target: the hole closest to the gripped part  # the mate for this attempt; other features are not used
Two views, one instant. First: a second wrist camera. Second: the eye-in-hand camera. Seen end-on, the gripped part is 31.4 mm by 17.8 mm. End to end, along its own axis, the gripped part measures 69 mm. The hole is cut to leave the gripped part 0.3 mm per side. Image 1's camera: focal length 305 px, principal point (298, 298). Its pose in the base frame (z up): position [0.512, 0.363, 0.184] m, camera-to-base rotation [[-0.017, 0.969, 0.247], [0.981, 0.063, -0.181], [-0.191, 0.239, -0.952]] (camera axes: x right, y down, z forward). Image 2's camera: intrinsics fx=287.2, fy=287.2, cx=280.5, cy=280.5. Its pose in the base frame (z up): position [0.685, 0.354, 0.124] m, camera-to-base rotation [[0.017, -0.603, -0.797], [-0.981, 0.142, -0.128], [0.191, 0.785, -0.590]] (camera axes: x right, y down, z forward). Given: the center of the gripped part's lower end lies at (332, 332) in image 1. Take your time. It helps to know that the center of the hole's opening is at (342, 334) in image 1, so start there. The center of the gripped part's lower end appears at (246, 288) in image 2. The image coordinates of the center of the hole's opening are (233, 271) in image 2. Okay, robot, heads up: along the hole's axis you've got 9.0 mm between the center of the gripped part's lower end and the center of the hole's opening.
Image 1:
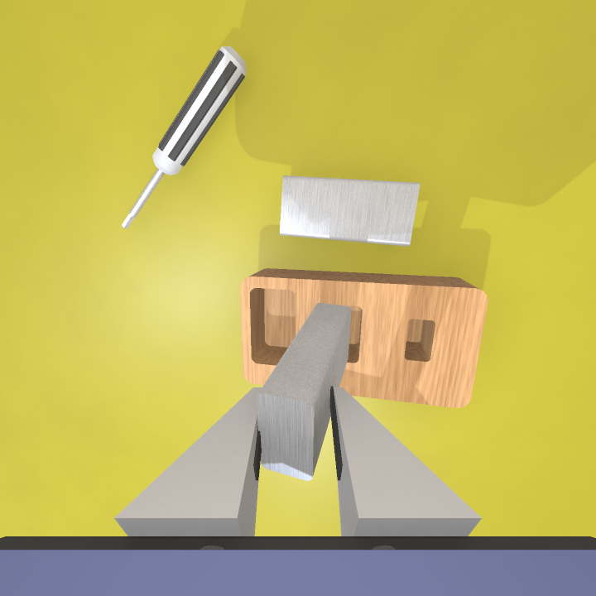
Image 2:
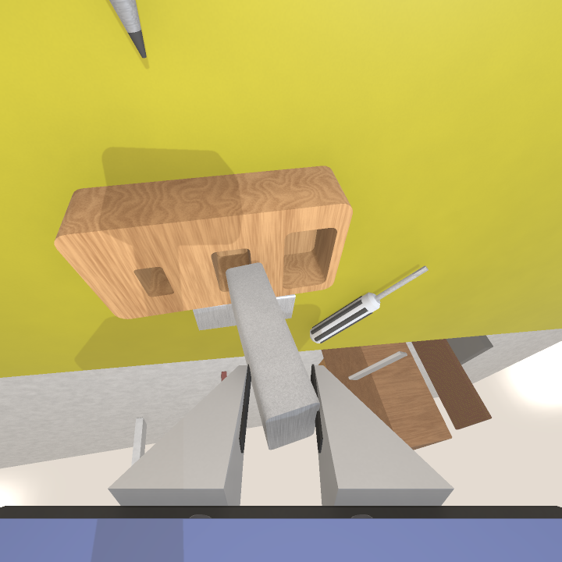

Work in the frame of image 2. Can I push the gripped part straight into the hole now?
Not yet. Tilt the gripped part's rear end 7° left and 8° to the far side, pivoting on its leading end. Shift the gripped part 5 mm left and 4 mm to the near side. Then push it straight in.

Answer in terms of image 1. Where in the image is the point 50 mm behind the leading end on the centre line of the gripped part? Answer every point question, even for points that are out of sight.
(303, 397)

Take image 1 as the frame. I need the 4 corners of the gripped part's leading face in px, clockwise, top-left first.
(315, 302), (351, 306), (347, 361), (314, 356)

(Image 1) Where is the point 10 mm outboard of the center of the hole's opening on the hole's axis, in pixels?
(341, 341)

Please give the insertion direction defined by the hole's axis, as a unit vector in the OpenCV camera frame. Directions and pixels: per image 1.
[0.19, -0.24, 0.95]

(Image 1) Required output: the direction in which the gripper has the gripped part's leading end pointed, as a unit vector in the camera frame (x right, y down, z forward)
[0.30, -0.37, 0.88]

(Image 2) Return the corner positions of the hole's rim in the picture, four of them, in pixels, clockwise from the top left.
(209, 252), (249, 247), (253, 287), (220, 292)

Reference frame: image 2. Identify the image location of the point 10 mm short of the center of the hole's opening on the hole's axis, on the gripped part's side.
(235, 287)

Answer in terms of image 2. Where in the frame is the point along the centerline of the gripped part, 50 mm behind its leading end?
(275, 377)

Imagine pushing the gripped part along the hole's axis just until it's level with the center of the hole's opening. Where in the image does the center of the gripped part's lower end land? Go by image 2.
(244, 275)

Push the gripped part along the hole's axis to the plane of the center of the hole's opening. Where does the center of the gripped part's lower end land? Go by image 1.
(333, 326)

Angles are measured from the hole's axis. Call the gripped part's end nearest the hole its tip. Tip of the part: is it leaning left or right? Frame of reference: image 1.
Right.
